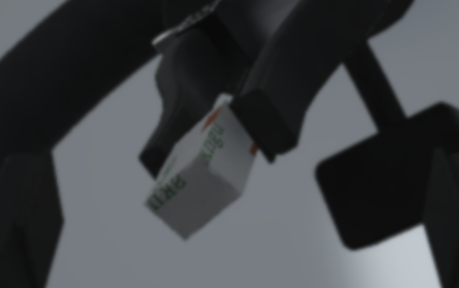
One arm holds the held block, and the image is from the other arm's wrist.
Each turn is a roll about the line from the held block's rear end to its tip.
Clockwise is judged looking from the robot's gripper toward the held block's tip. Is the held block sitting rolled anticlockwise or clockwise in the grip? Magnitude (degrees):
clockwise, 12 degrees
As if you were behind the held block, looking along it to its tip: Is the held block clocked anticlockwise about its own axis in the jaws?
no
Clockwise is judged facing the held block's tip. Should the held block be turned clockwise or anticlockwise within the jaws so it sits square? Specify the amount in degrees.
clockwise, 12 degrees
